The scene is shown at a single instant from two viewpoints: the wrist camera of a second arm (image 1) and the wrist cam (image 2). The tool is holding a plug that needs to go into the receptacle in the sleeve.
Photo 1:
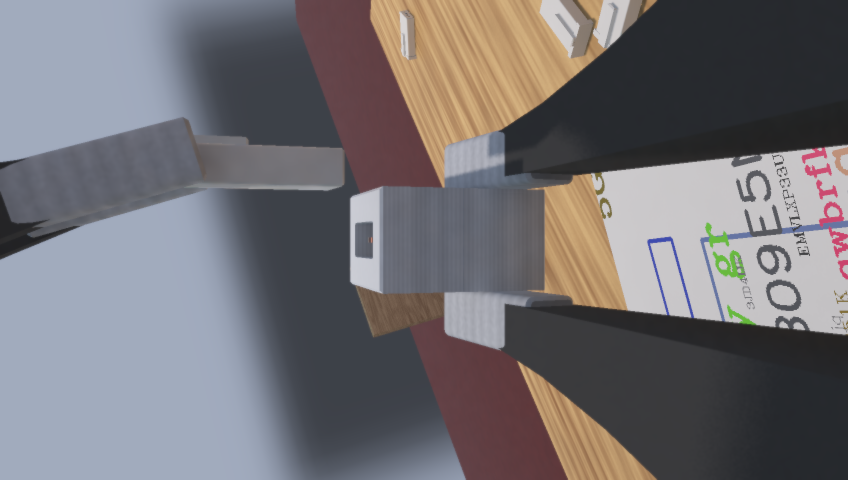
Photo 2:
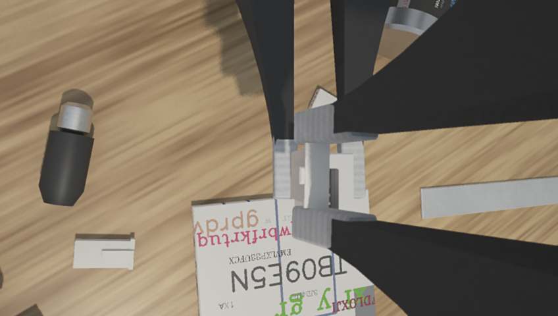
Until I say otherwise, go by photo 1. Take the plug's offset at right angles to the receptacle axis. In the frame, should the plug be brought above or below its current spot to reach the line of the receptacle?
Below

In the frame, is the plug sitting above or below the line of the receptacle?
Above

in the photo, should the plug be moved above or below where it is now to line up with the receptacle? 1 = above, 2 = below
2

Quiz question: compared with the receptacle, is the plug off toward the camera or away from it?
Toward it

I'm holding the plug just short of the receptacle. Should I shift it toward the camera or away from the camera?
I should shift it away from the camera.

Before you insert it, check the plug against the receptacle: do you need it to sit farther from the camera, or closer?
Farther
